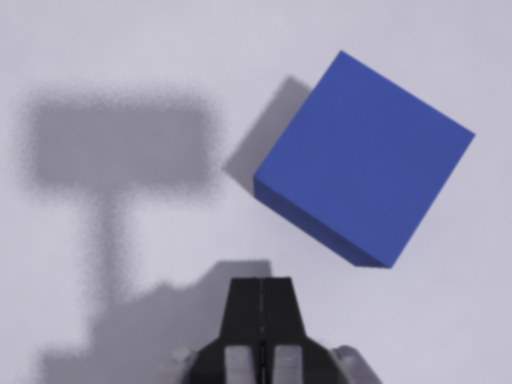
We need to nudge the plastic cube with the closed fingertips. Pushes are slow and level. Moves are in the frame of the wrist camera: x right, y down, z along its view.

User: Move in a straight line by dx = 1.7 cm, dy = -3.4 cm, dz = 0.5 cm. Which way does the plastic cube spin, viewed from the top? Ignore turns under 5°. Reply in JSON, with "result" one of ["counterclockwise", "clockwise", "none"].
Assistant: {"result": "clockwise"}

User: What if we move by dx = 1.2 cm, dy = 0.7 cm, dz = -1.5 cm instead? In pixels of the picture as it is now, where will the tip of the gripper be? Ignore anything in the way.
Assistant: (300, 332)

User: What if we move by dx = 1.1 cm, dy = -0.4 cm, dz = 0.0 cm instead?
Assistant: (292, 289)

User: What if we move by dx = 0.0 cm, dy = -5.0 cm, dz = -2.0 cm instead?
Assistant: (262, 152)

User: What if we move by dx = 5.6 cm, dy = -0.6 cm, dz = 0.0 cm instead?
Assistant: (420, 281)
